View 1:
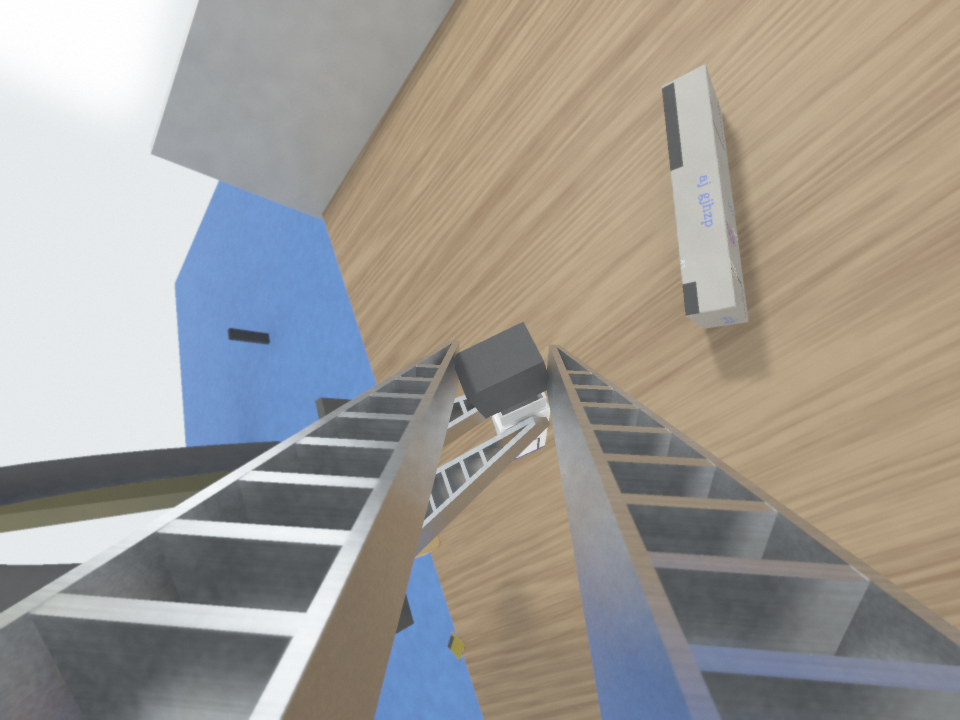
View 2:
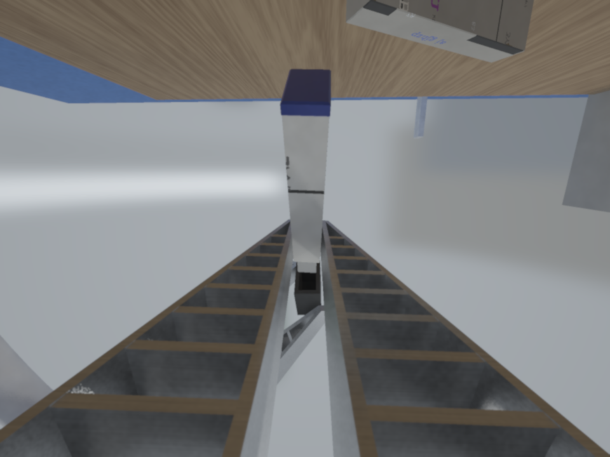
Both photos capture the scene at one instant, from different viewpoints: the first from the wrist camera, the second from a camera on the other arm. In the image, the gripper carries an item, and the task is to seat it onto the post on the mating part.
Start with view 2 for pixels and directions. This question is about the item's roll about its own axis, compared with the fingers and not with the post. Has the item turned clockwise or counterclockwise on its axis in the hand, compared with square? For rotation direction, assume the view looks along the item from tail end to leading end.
Counterclockwise

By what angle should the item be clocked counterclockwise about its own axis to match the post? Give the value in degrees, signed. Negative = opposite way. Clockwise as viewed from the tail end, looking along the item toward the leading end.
+2.2

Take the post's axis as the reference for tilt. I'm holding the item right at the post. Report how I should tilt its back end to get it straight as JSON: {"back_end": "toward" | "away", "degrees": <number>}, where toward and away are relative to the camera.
{"back_end": "away", "degrees": 8.2}

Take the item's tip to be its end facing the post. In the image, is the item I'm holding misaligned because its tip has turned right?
No

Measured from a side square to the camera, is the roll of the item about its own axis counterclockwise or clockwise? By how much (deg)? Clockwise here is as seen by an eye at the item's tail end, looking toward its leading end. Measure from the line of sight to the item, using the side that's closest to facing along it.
Counterclockwise, 6.2°

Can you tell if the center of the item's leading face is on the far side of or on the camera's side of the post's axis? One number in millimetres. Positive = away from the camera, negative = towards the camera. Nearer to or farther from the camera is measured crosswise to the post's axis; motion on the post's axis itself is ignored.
-3

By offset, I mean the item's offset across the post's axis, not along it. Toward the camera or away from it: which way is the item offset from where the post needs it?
Toward
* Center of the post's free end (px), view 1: (518, 397)
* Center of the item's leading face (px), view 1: (510, 385)
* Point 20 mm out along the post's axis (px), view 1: (516, 378)
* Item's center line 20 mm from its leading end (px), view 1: (497, 362)
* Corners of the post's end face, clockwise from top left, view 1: (490, 397), (535, 376), (546, 397), (500, 418)
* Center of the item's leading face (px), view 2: (307, 275)
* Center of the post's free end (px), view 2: (308, 256)
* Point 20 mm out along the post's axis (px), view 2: (308, 274)
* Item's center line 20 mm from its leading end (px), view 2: (309, 294)
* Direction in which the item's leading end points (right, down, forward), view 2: [-0.07, -0.74, -0.67]
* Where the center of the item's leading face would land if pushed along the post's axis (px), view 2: (307, 260)
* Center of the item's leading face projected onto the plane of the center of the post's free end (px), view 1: (512, 400)

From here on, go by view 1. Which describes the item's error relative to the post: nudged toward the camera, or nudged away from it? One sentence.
It's nudged toward the camera.

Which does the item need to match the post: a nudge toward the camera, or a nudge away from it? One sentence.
It needs a nudge away from the camera.
